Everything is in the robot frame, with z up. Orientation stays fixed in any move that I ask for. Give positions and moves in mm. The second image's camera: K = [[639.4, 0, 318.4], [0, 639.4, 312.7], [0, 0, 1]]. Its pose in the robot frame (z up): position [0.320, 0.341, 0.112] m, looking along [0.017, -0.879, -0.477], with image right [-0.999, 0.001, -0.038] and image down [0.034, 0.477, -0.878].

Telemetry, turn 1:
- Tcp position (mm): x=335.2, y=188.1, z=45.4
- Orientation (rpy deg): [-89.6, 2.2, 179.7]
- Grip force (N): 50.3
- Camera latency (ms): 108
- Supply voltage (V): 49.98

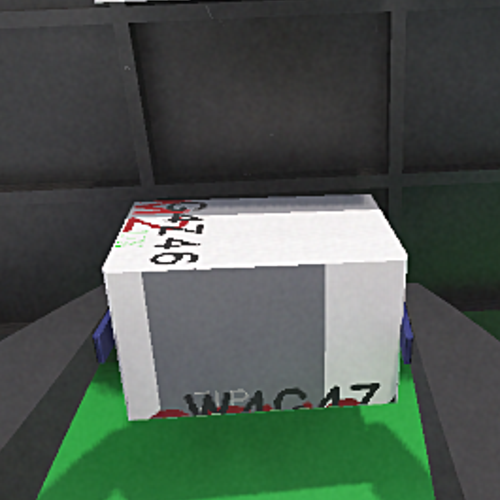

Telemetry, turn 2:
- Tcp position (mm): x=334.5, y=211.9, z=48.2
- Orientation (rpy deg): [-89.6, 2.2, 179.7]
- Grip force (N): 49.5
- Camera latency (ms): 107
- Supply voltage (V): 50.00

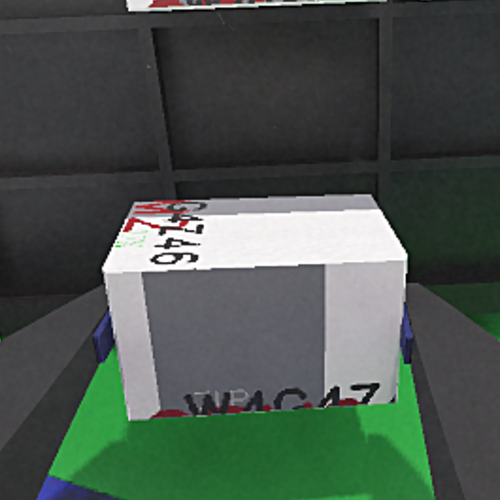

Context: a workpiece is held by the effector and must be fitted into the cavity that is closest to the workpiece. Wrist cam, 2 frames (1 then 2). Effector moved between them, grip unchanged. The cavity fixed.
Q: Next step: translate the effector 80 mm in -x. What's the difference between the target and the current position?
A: x=-80.0, y=0.0, z=0.0
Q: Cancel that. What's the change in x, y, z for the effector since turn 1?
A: x=-0.7, y=23.8, z=2.8
